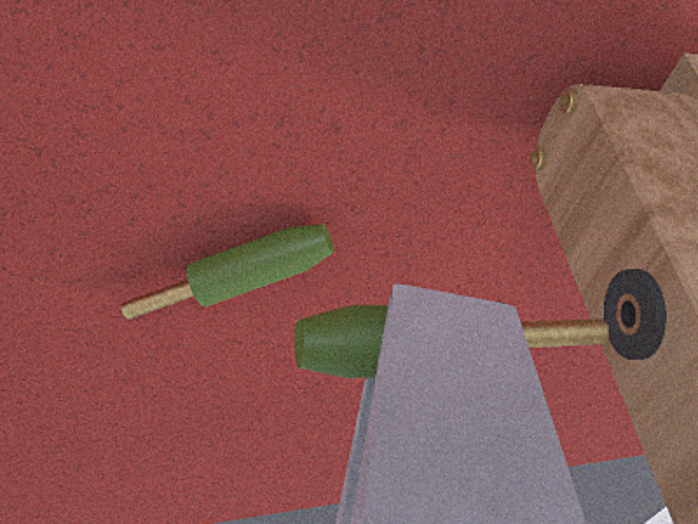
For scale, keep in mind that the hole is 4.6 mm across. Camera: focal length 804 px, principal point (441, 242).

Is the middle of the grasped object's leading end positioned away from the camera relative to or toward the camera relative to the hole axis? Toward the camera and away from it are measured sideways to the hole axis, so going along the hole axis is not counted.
toward
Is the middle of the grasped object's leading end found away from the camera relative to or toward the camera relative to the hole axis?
toward
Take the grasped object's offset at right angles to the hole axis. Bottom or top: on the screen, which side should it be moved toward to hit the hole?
top
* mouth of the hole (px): (628, 314)
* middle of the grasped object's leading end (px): (604, 331)
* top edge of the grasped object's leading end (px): (604, 322)
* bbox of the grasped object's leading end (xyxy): [599, 322, 609, 340]
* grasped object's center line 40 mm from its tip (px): (359, 341)
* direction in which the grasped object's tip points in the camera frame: [0.93, 0.01, 0.37]
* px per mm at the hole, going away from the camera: 3.5
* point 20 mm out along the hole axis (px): (519, 317)
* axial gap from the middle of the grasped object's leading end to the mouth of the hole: 7 mm
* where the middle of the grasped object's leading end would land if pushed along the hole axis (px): (639, 330)
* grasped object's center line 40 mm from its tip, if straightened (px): (359, 341)
